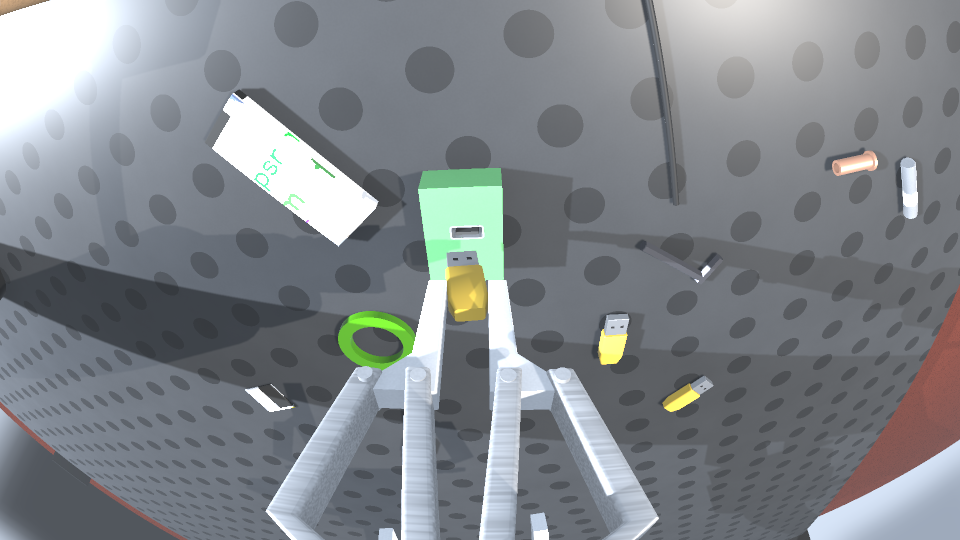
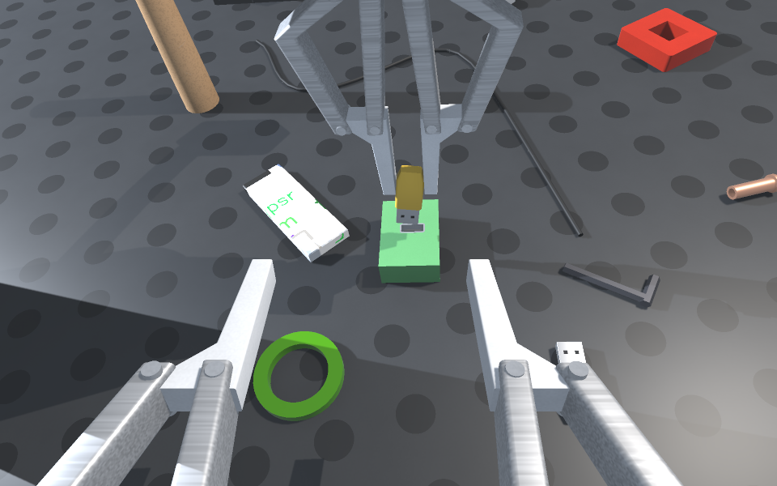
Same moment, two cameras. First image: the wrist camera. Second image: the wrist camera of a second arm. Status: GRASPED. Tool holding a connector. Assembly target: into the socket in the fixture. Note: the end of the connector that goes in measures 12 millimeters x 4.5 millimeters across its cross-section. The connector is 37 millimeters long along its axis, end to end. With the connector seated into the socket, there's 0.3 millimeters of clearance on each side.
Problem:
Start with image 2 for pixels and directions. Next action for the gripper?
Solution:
Swing the connector's back end 7° left and 3° to the near side, pivoting on its leading end. Roll it 2° counterclockwise, as seen from its back end. Move the connector 2 mm right and 4 mm to the far side. Then push it straight in.
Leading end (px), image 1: (461, 255)
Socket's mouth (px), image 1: (466, 232)
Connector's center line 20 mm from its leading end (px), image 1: (465, 285)
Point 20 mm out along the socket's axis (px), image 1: (465, 261)
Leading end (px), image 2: (407, 221)
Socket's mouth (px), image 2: (412, 228)
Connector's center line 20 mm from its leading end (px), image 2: (409, 194)
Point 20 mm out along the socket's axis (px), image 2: (410, 204)
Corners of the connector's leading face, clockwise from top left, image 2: (396, 217), (418, 218), (418, 224), (395, 223)
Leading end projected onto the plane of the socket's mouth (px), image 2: (408, 233)
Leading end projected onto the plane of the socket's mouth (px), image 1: (462, 240)
